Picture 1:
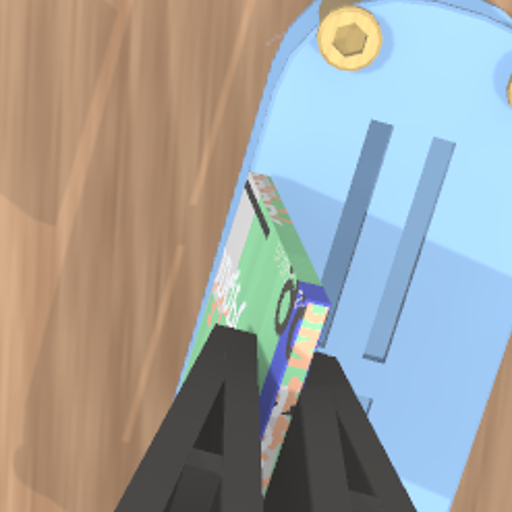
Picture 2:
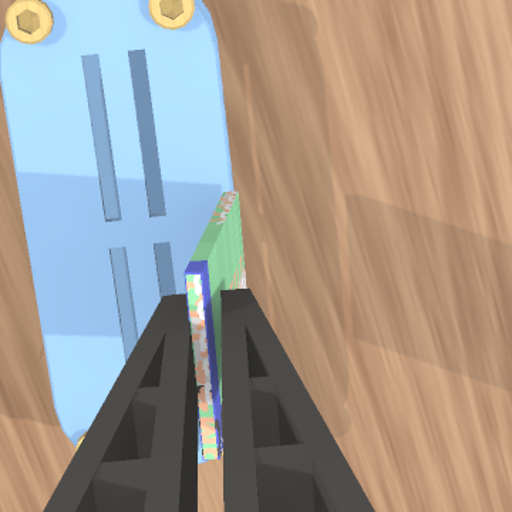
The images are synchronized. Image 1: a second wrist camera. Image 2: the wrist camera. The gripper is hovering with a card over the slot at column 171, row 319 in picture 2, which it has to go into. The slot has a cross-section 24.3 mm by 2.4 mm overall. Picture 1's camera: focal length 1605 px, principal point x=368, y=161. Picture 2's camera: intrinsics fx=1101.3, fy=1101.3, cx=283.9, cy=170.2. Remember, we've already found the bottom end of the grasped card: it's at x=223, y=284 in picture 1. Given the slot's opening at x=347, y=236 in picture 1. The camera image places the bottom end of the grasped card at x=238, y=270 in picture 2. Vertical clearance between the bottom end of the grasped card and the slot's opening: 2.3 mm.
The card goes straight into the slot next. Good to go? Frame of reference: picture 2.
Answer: No. Swing the card's back end 8.9 deg right, pivoting on its leading end. Shift the card 9.6 mm left and 8.7 mm away from the camera. Then guide it straight in.
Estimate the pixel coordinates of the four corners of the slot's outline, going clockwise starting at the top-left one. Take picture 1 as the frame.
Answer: x=371, y=119, x=394, y=125, x=324, y=348, x=301, y=342
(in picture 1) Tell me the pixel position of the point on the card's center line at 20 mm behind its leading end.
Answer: x=252, y=372
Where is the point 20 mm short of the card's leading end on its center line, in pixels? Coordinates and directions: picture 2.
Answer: x=217, y=327
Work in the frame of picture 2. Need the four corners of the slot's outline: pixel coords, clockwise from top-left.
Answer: x=153, y=243, x=169, y=241, x=189, y=393, x=173, y=394
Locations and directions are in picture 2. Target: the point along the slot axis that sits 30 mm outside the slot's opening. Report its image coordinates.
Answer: x=163, y=417
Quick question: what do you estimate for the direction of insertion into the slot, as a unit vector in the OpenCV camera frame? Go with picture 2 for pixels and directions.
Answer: [-0.06, -0.26, 0.96]
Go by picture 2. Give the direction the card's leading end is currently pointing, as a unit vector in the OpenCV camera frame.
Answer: [0.09, -0.27, 0.96]
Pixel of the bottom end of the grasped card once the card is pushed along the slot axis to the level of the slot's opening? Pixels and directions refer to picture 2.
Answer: x=237, y=264
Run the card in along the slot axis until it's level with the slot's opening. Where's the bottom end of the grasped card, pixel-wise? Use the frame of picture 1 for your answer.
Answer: x=224, y=277
